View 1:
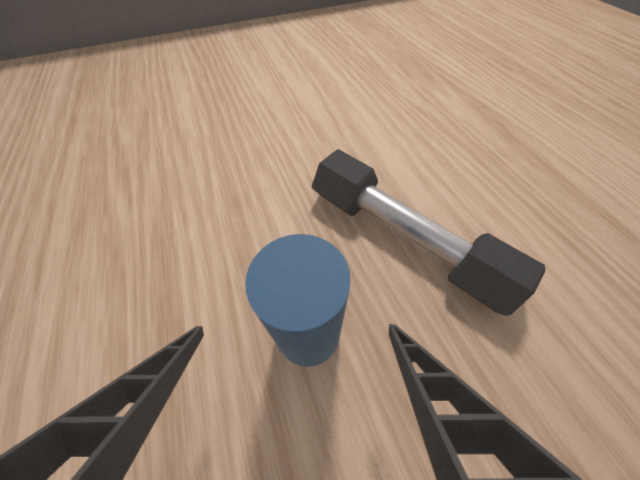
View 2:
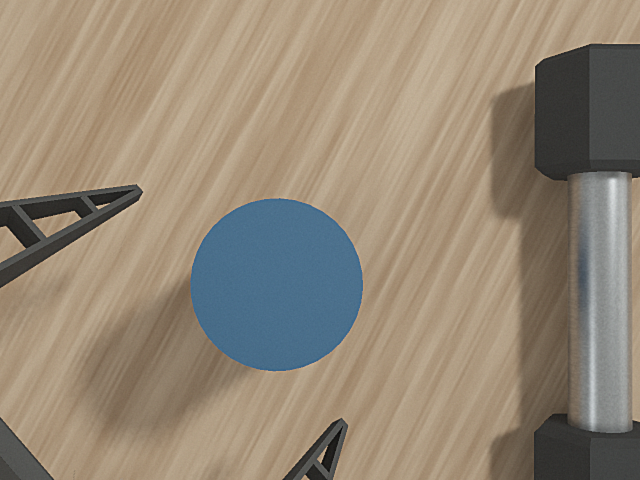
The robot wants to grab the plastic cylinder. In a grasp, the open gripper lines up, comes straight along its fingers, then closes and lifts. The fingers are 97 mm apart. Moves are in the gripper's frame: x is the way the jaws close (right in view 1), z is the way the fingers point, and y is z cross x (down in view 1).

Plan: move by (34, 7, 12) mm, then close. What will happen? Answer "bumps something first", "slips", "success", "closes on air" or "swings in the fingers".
bumps something first
